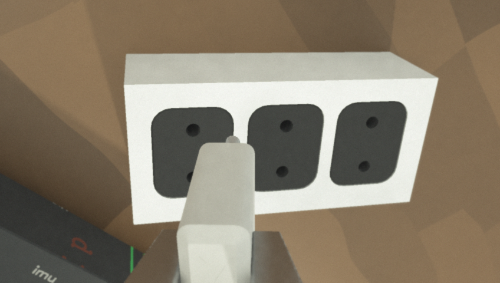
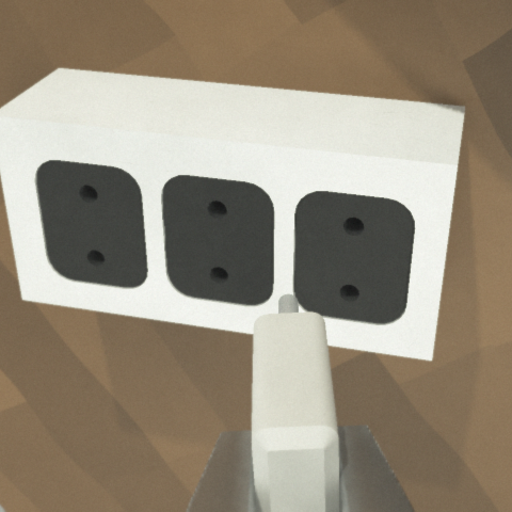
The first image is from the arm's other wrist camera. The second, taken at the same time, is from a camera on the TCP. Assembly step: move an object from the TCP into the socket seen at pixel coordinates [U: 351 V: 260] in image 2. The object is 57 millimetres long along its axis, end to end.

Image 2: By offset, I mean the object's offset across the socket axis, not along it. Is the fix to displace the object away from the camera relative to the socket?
No
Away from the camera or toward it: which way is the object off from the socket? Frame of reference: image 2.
away
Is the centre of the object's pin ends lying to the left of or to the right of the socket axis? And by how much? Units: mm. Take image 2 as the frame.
left, 8 mm
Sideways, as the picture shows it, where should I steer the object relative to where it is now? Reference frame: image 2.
Further right
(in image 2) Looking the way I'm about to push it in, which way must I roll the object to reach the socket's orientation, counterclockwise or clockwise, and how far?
Clockwise, 3°.
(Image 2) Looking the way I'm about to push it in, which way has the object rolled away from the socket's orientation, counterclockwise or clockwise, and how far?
Counterclockwise, 3°.
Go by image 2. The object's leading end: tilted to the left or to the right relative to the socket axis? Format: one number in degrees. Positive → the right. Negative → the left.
-13
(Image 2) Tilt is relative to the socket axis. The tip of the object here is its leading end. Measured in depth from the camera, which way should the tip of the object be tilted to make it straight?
Toward the camera
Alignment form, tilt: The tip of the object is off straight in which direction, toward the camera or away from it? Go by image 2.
The tip is off straight by 5° away from the camera.
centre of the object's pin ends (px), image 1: (233,168)
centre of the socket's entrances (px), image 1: (193,154)
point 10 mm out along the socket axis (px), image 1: (196,167)
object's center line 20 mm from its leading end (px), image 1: (228,206)
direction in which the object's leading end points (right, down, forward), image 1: [0.04, -0.46, 0.89]
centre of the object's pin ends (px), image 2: (289,336)
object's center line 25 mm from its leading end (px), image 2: (293,407)
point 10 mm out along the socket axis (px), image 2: (344,281)
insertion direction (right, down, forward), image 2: [0.22, -0.50, 0.84]
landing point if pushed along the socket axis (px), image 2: (311,279)
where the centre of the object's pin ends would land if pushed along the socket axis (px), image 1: (220,135)
